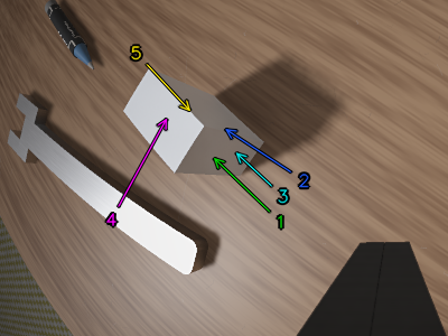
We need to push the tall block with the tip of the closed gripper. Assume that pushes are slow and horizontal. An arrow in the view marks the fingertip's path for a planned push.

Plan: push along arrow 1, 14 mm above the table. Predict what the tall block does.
It slides, and turns clockwise by about 20° (seen from above).
